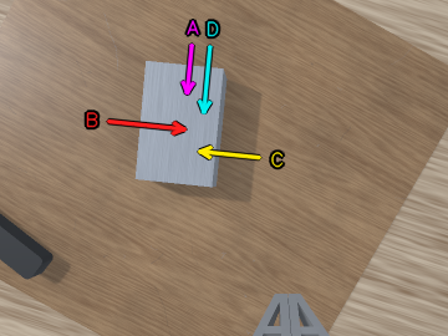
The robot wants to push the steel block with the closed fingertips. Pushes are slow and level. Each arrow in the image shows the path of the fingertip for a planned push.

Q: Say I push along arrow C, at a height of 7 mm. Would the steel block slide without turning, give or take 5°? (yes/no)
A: no
